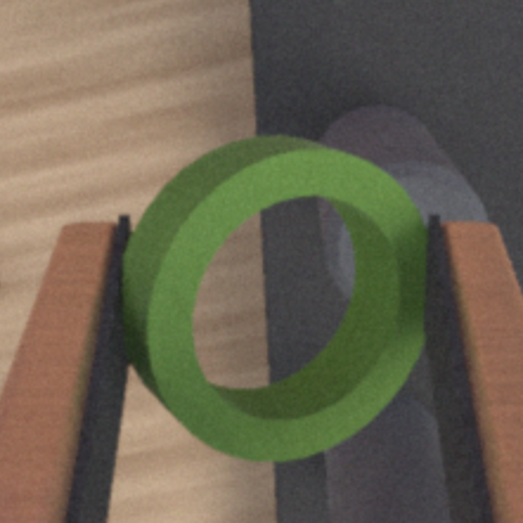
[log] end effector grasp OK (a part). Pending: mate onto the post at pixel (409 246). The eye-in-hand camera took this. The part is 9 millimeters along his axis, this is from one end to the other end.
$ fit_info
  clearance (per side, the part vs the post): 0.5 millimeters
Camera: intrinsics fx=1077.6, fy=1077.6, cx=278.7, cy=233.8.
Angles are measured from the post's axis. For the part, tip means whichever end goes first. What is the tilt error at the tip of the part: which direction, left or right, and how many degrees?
Left, 27°
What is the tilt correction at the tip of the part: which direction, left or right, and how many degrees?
Right, 27°
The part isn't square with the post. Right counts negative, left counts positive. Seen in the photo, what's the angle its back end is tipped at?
-27°
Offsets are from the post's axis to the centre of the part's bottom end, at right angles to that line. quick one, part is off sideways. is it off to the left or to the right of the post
to the left
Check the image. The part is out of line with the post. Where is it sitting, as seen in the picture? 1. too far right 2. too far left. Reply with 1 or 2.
2
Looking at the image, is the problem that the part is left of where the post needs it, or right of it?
It's left of it.
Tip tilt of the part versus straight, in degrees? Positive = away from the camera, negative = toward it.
-6°
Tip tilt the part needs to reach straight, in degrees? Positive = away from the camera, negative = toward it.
+6°
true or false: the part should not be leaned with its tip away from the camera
false
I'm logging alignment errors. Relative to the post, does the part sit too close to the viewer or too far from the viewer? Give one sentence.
It sits too close to the viewer.
